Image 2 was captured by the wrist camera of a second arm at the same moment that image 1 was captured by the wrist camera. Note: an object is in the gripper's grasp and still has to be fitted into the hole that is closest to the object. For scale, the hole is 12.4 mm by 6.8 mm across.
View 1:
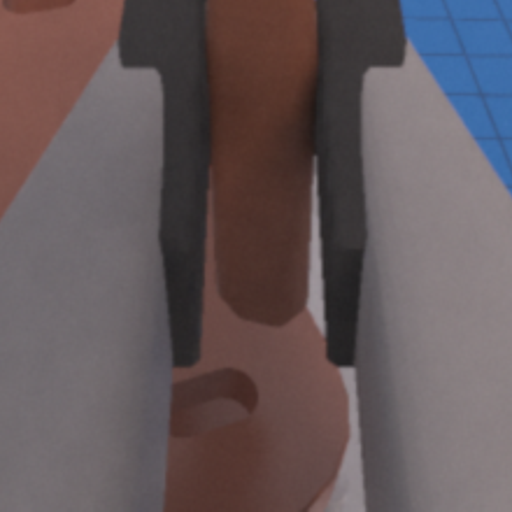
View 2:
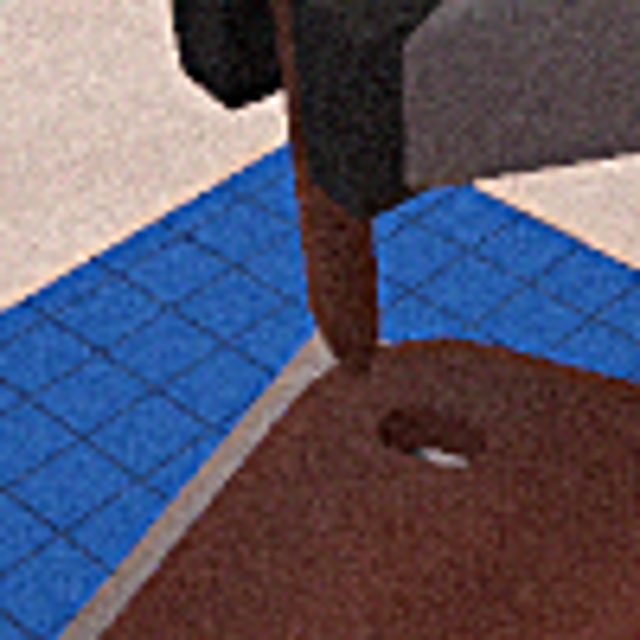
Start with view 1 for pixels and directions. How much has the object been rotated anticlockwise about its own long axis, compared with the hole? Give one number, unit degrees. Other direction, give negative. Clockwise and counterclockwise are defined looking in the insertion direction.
-37.8
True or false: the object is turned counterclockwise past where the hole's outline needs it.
False
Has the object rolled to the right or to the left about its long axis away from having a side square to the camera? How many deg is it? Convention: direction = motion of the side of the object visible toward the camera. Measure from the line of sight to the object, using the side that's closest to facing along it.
Left, 14.6 degrees
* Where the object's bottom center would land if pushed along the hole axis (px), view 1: [252, 368]
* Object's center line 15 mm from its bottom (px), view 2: [336, 231]
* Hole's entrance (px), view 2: [431, 435]
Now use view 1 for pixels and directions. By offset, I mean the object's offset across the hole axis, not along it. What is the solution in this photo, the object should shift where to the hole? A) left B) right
A
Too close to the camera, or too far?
Too far.
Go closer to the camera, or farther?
Closer.
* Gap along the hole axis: 10.4 mm
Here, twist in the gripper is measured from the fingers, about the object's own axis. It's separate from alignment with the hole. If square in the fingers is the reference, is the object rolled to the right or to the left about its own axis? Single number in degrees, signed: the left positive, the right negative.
14.5
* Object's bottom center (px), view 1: [262, 312]
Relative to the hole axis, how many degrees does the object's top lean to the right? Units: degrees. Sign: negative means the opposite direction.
-6.2
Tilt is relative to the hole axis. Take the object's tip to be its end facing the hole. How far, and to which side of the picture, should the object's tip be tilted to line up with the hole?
6.2° to the left
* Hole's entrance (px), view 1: [206, 401]
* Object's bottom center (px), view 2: [347, 354]
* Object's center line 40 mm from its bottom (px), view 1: [261, 46]
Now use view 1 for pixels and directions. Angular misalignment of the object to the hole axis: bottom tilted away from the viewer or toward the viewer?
Away
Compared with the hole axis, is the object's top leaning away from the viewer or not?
No
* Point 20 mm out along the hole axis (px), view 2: [402, 278]
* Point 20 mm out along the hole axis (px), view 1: [222, 287]
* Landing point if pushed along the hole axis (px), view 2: [366, 432]
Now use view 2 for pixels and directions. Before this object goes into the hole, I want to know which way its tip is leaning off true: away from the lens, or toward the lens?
Away from the lens
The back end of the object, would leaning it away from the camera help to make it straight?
Yes
